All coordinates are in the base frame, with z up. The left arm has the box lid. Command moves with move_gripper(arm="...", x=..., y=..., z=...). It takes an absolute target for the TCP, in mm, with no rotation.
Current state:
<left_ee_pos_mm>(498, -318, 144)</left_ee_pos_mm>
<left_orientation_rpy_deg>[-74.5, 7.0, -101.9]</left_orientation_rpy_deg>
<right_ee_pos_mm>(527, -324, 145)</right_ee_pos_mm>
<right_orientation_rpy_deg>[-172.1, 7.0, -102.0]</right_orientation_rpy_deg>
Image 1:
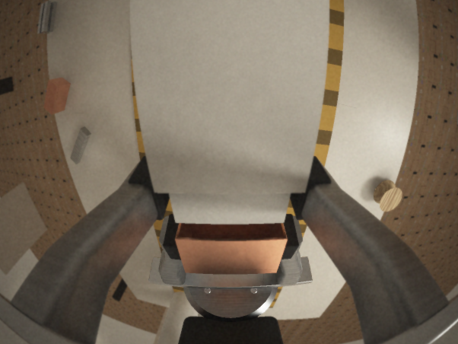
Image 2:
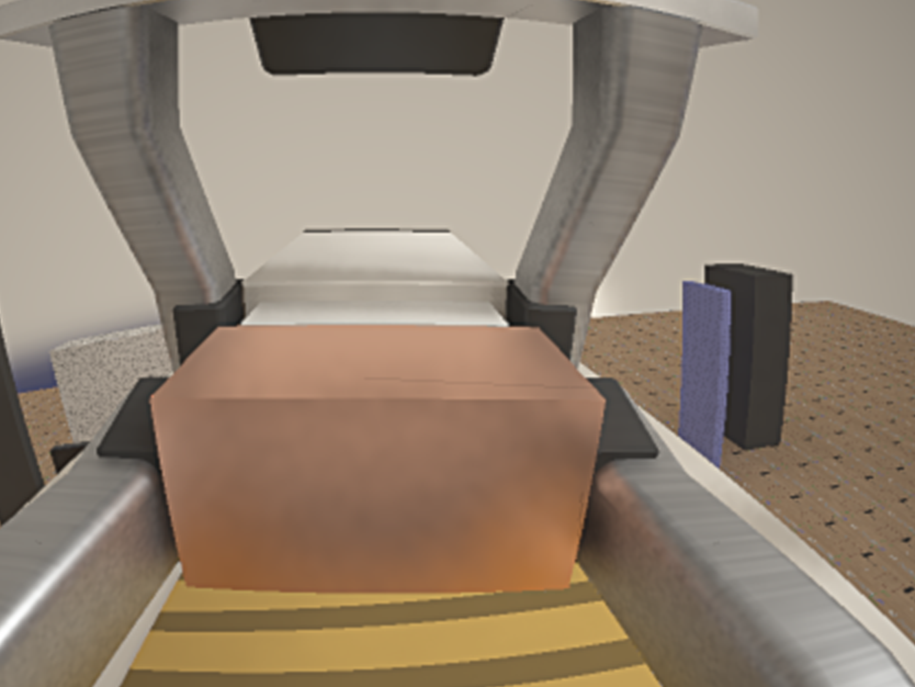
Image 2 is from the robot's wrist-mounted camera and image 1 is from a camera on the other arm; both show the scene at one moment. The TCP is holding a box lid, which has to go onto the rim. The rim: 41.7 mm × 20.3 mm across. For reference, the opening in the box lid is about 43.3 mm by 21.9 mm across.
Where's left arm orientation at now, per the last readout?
[-74.5, 7.0, -101.9]
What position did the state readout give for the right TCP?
(527, -324, 145)
